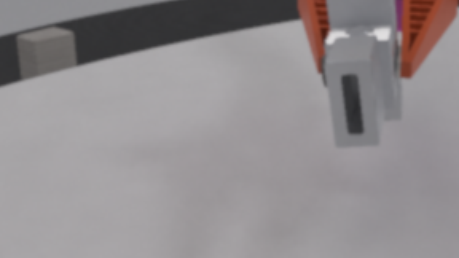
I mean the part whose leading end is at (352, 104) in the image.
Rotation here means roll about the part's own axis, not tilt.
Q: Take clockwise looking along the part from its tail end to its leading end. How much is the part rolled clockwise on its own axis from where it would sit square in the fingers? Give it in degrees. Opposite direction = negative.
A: 7.7
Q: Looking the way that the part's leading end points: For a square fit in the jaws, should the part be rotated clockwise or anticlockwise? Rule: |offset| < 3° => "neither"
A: anticlockwise
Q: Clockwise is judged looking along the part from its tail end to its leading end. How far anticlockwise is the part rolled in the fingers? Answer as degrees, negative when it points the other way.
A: -7.7
